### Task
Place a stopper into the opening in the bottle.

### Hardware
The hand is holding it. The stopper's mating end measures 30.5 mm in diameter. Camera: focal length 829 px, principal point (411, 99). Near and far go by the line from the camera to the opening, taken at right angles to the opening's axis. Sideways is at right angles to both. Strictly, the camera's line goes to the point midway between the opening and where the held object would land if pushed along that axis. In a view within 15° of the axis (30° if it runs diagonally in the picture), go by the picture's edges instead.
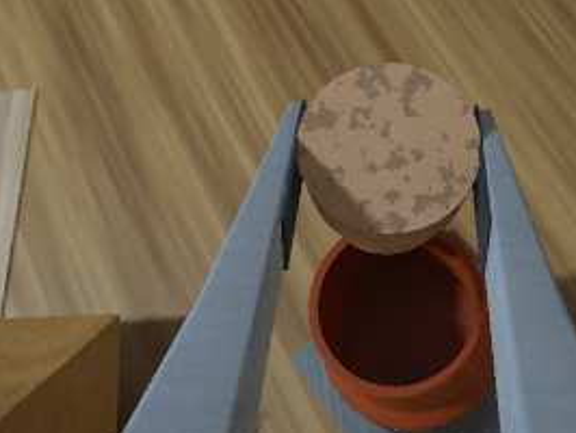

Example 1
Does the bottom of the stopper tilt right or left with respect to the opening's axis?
left
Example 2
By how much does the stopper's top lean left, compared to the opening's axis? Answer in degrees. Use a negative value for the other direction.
-7.1
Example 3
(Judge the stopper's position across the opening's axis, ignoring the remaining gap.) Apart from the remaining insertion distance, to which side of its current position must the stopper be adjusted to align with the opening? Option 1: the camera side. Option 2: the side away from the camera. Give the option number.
1
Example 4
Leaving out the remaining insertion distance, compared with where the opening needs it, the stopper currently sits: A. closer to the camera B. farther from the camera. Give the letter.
B
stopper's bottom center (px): (387, 194)
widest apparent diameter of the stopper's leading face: 122 px
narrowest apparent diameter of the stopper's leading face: 115 px
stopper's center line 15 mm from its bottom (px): (388, 168)
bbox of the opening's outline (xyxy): [317, 226, 475, 386]
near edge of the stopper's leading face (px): (411, 249)
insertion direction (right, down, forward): [0.10, 0.43, 0.90]
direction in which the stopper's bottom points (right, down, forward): [-0.04, 0.43, 0.90]
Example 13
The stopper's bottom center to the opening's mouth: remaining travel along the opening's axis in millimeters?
Can't tell exactly from nearly end-on: about 0 to 4 mm. A look from the side would settle it.
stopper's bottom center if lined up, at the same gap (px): (395, 301)
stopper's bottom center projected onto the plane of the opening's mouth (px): (388, 197)
